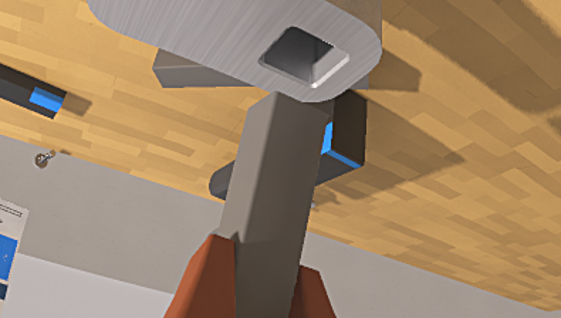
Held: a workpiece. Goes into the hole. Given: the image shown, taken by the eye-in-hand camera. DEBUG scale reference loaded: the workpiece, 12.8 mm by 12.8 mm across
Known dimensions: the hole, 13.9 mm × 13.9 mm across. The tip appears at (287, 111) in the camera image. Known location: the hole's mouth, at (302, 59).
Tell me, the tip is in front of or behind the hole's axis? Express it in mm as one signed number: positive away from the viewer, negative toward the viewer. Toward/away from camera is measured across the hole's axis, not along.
4.5
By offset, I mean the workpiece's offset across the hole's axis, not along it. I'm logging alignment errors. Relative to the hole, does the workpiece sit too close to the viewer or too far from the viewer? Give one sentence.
It sits too far from the viewer.
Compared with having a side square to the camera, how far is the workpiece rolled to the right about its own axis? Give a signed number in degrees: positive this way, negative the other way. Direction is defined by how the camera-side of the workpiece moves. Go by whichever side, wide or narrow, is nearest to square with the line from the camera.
25
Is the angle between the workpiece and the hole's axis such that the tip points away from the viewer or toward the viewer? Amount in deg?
toward, 9°
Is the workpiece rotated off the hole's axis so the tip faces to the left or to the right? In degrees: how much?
right, 4°
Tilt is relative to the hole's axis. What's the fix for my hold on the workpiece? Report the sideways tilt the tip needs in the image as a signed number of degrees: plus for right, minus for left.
-4°
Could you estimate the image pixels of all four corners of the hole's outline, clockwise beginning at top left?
(291, 26), (349, 56), (312, 87), (258, 62)
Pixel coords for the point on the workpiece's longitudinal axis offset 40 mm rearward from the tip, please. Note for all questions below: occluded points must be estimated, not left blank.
(244, 304)
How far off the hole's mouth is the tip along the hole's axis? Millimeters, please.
11.0 mm
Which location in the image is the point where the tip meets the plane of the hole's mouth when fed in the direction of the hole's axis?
(293, 71)
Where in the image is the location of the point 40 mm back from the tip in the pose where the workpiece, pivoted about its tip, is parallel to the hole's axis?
(259, 303)
